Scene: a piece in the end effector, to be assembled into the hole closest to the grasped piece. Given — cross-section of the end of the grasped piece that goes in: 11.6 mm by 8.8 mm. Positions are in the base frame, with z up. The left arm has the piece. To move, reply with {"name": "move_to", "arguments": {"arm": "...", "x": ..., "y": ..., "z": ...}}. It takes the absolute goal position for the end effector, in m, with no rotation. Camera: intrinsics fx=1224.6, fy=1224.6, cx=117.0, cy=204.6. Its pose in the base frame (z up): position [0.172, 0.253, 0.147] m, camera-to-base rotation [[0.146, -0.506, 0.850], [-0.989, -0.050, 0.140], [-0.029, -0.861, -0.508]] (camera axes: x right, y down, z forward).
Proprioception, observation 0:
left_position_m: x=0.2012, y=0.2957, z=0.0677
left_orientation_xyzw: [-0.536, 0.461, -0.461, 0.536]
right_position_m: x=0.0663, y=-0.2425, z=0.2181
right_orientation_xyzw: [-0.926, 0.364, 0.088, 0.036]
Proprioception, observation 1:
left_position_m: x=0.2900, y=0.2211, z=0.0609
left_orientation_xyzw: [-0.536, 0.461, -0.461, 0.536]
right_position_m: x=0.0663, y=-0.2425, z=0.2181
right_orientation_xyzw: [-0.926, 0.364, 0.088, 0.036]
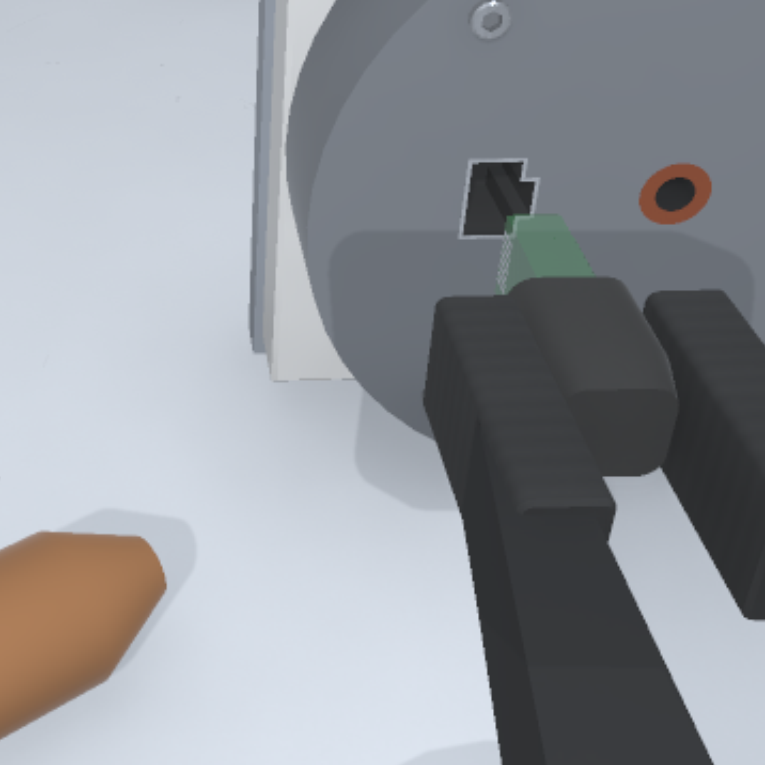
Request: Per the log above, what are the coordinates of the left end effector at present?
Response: x=0.2900, y=0.2211, z=0.0609
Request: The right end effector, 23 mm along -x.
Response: {"name": "move_to", "arguments": {"arm": "right", "x": 0.0433, "y": -0.2425, "z": 0.2181}}
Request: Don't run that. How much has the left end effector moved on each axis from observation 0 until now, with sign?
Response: x=0.0888, y=-0.0746, z=-0.0068
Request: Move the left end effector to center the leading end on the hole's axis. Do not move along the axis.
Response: {"name": "move_to", "arguments": {"arm": "left", "x": 0.2904, "y": 0.2184, "z": 0.0549}}
